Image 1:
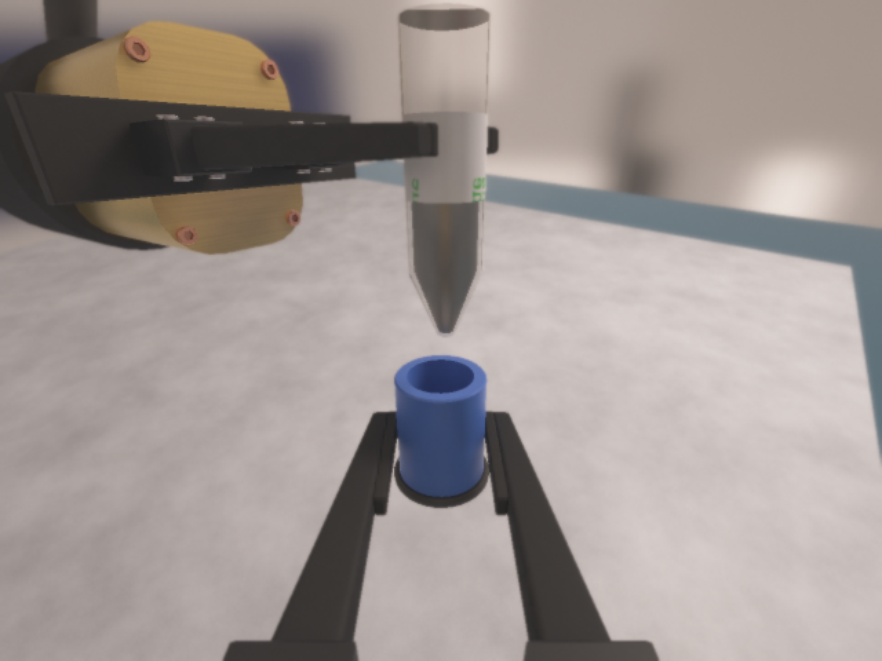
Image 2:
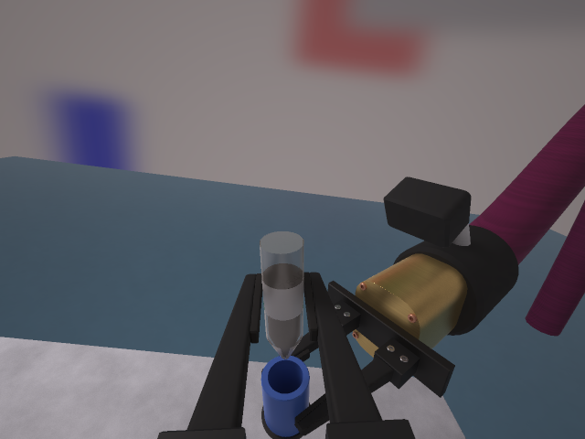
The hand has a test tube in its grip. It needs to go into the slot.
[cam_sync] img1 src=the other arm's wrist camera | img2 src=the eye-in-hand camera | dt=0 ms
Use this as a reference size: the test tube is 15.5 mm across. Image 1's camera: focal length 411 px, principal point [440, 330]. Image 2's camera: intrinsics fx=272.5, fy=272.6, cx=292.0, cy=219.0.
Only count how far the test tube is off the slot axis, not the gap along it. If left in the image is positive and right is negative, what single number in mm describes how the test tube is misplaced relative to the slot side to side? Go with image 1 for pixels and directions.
-1 mm

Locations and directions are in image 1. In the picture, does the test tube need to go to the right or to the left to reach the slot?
It needs to go to the left.

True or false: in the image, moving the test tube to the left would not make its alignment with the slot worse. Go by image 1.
True

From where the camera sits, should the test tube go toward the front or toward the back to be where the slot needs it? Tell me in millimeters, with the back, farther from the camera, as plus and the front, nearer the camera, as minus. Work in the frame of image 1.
+1 mm
